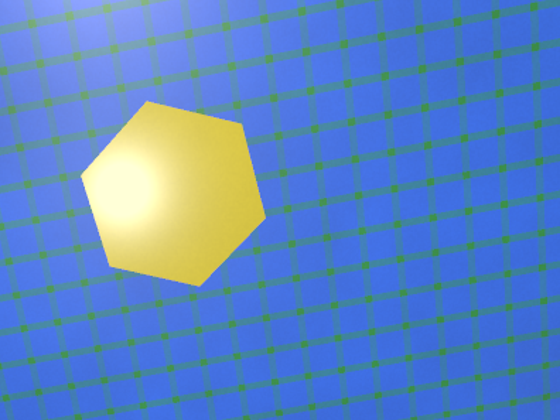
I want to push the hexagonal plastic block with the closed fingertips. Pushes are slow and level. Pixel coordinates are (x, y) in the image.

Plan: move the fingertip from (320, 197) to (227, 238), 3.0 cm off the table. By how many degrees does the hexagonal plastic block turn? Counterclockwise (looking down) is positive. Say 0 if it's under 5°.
-28
